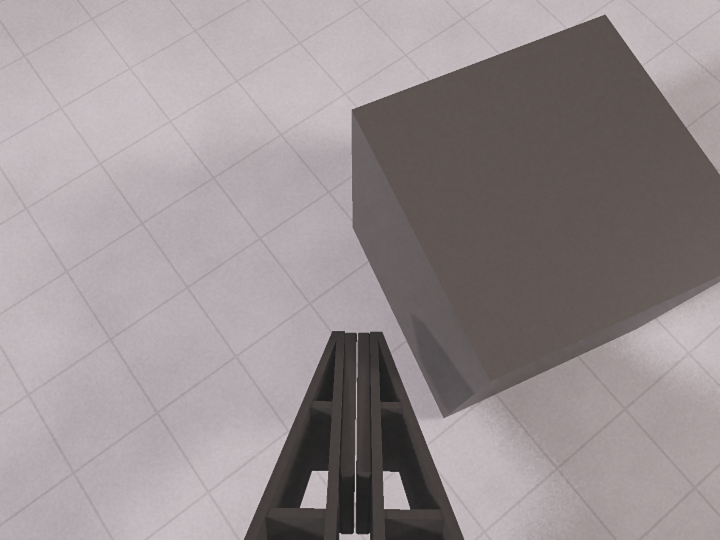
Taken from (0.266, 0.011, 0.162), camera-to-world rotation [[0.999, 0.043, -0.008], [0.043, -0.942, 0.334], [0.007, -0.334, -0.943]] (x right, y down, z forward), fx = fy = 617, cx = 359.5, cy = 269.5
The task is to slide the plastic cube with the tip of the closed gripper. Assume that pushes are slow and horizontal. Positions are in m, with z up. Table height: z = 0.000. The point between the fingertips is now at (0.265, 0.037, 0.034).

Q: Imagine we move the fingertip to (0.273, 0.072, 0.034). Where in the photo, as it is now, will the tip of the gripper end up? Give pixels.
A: (400, 209)

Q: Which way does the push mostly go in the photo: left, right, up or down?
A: up

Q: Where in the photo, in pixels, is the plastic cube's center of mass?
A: (516, 236)

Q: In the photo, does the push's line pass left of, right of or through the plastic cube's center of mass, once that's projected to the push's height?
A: Left of it

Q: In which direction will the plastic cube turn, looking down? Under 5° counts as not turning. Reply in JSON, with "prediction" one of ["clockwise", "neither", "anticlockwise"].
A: {"prediction": "clockwise"}

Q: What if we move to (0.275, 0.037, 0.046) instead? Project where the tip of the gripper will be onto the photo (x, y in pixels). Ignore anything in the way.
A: (407, 349)
